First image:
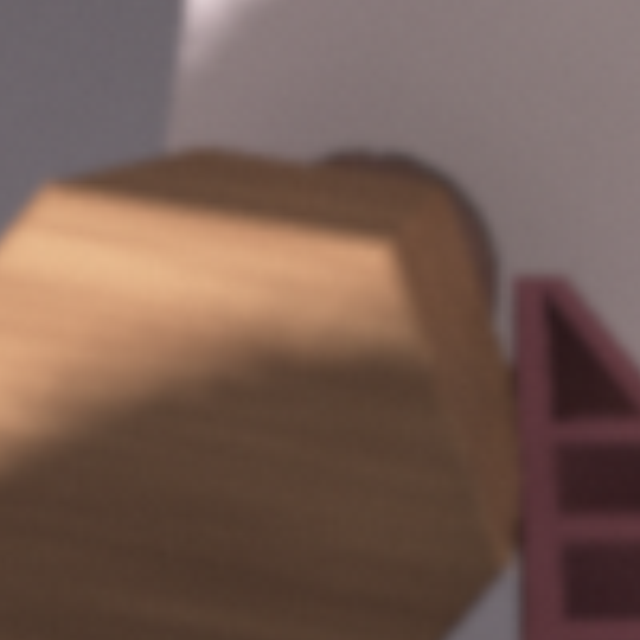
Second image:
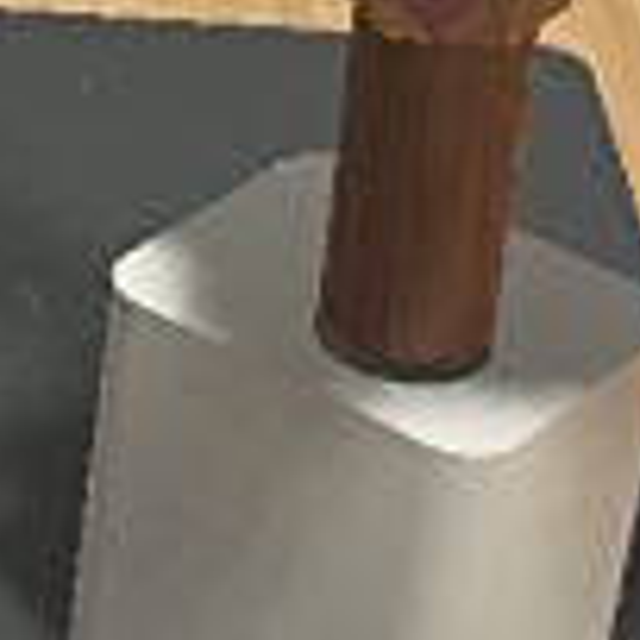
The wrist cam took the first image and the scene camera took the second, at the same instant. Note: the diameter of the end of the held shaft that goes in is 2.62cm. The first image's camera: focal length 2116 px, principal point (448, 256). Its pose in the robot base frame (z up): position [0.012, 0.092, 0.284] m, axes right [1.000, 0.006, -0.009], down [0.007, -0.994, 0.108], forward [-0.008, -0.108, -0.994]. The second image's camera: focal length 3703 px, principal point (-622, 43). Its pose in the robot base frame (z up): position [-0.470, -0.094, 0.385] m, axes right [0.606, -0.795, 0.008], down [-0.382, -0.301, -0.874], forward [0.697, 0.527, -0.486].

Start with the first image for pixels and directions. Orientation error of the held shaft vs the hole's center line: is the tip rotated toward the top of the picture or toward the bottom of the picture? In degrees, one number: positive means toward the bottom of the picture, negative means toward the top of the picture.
0.9
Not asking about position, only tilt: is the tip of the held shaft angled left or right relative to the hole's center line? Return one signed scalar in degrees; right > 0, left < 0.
2.5
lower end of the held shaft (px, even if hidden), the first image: (365, 284)
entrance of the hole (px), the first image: (366, 281)
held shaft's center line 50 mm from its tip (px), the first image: (305, 353)
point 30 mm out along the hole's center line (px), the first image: (350, 323)
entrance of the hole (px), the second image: (402, 336)
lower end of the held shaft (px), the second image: (404, 323)
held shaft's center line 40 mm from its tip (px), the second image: (434, 99)
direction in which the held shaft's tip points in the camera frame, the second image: [0.03, 0.86, 0.51]
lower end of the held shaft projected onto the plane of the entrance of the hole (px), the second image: (402, 336)
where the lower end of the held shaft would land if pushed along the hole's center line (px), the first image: (366, 281)
